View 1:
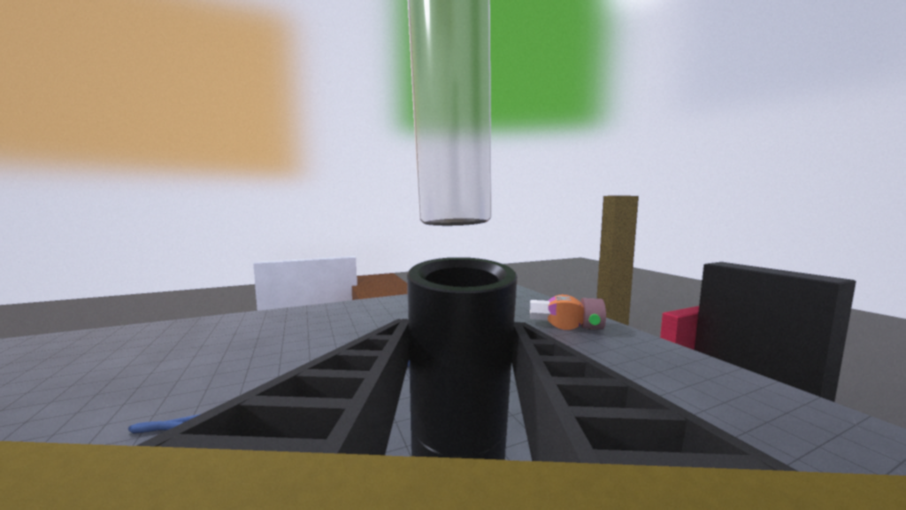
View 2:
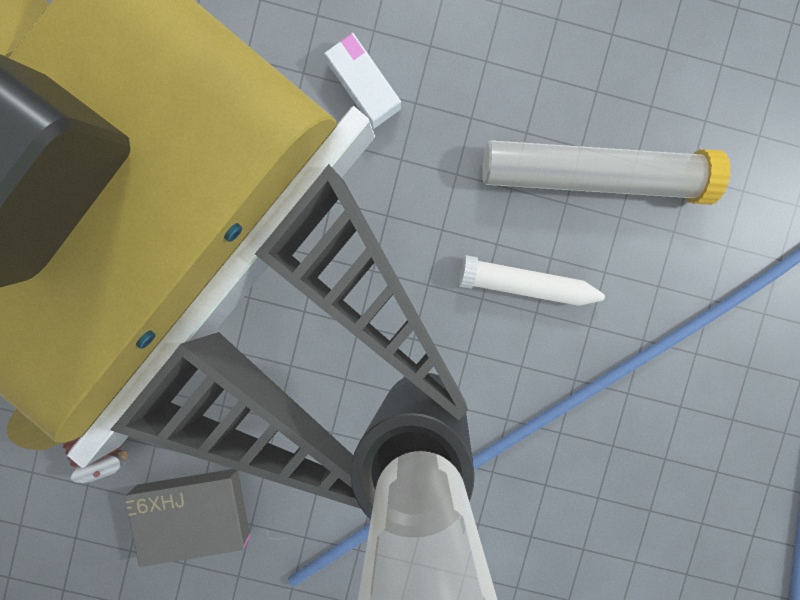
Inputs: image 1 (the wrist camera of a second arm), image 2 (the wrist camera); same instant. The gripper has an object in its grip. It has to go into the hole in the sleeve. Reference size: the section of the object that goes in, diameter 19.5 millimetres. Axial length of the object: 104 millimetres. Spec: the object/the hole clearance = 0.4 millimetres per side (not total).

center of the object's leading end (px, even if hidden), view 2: (420, 494)
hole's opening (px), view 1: (462, 271)
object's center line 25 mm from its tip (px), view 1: (452, 123)
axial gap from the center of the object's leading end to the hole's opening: 13 mm
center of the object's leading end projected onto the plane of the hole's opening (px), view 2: (423, 474)
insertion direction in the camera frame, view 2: [0.08, 0.00, 1.00]
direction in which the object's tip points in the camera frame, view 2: [0.01, 0.00, 1.00]
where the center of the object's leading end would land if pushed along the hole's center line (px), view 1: (454, 269)
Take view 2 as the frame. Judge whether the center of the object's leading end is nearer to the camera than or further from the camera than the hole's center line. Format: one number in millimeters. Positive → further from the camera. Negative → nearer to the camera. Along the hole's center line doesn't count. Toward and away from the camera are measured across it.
-1
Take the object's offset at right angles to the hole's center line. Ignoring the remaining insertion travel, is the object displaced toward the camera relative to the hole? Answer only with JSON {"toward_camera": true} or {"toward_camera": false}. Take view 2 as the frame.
{"toward_camera": true}
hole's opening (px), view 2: (411, 475)
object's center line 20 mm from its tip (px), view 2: (422, 534)
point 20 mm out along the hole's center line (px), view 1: (463, 198)
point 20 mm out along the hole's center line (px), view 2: (405, 507)
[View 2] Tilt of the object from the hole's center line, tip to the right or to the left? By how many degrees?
left, 4°
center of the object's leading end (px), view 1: (455, 221)
